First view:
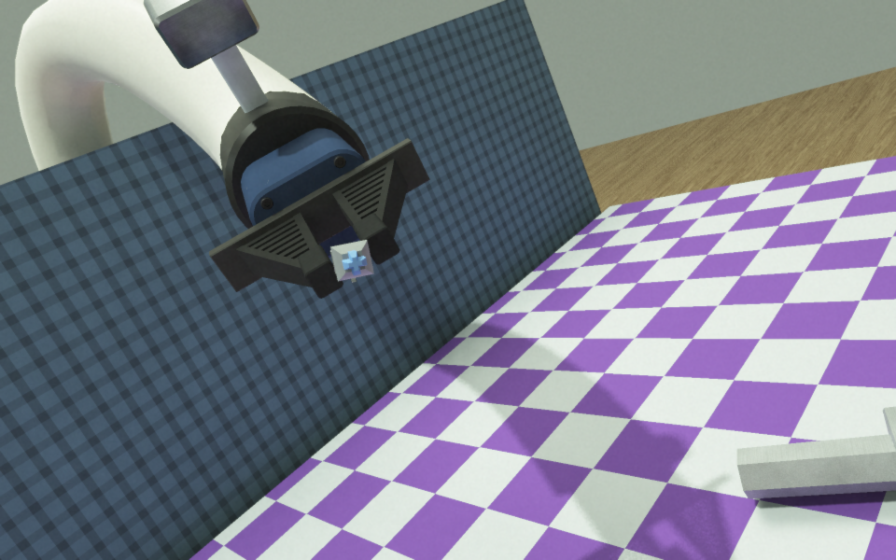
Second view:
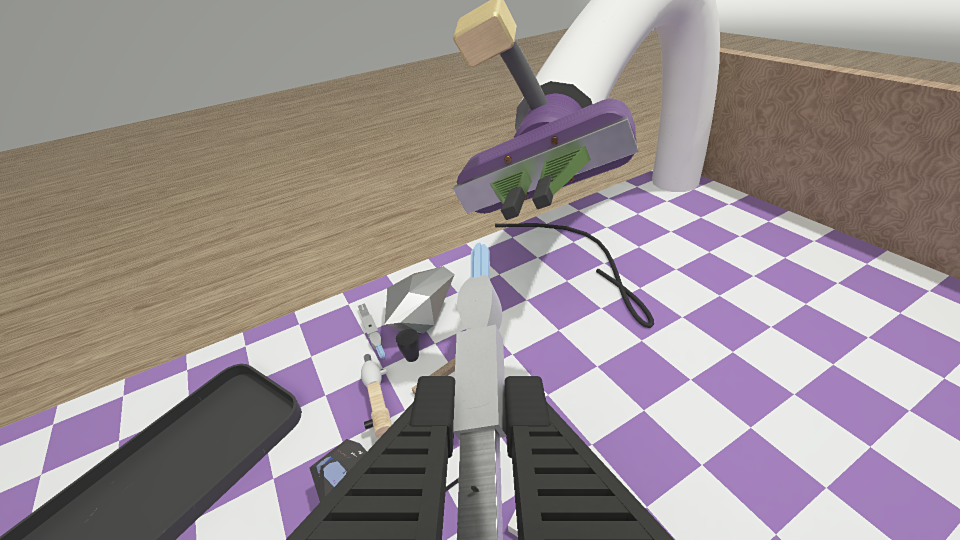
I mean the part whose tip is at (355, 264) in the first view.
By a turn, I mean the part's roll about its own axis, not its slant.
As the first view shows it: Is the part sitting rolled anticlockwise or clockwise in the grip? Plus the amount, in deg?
19° clockwise
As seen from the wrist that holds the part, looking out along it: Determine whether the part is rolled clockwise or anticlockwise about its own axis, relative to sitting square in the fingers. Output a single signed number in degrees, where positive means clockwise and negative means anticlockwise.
-19
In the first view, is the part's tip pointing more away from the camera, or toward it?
Toward
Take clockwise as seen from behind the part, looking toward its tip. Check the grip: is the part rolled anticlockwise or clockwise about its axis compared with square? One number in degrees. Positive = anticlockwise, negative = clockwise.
19
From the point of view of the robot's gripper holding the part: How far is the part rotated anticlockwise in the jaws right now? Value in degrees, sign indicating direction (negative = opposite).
19
